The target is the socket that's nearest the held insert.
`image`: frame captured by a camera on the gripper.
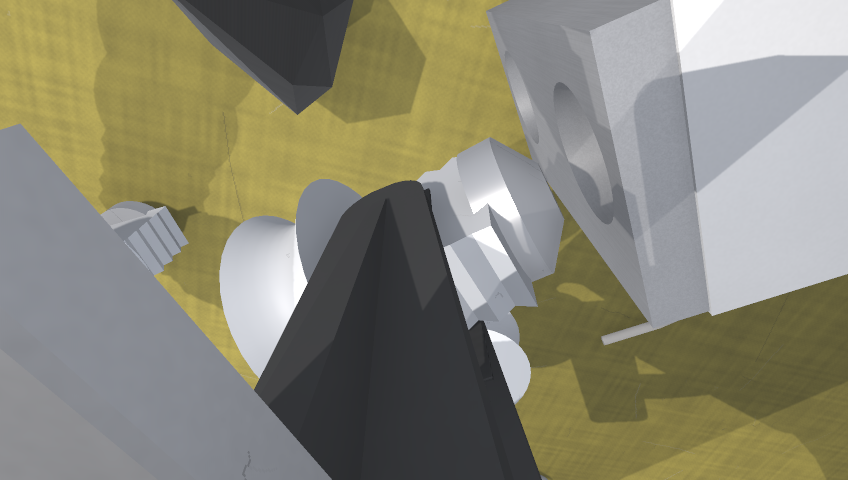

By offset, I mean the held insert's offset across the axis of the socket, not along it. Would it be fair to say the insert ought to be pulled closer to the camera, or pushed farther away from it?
pushed

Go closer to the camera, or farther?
Farther.

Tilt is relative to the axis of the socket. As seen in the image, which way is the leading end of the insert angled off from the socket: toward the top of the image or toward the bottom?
top

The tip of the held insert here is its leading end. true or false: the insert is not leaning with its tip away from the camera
true

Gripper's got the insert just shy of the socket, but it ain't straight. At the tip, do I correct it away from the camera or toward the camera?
Away

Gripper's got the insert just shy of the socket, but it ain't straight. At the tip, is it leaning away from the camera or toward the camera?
Toward

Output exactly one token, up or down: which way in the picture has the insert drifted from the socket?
down
